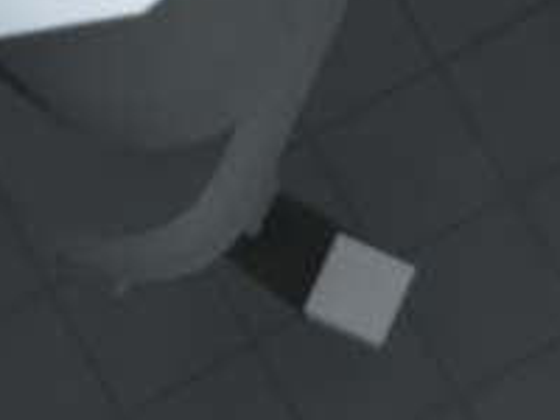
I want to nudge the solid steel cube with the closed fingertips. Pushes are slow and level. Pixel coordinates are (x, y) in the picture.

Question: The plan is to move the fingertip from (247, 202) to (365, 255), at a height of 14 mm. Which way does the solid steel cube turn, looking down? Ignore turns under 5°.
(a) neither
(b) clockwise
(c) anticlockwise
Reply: b
